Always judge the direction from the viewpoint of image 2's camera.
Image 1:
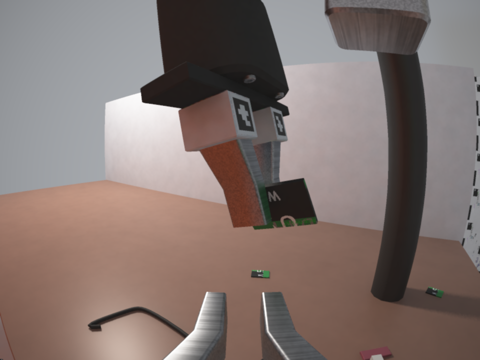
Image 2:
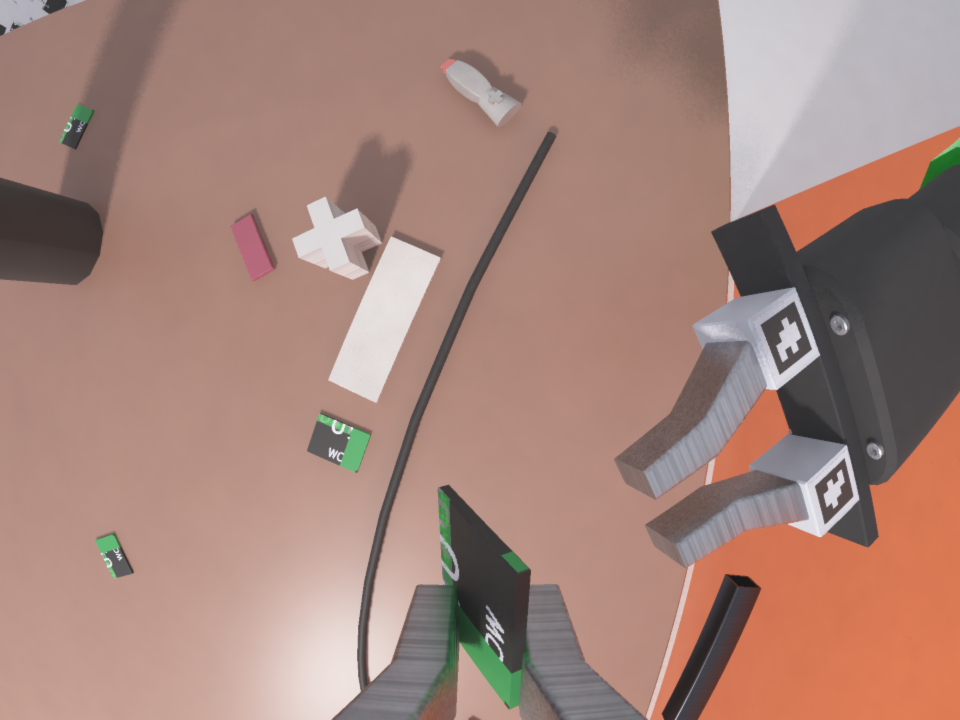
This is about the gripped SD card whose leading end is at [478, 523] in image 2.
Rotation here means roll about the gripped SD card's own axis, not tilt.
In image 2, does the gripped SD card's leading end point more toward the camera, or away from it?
toward
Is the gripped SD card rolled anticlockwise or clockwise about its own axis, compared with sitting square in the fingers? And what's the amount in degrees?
anticlockwise, 29 deg
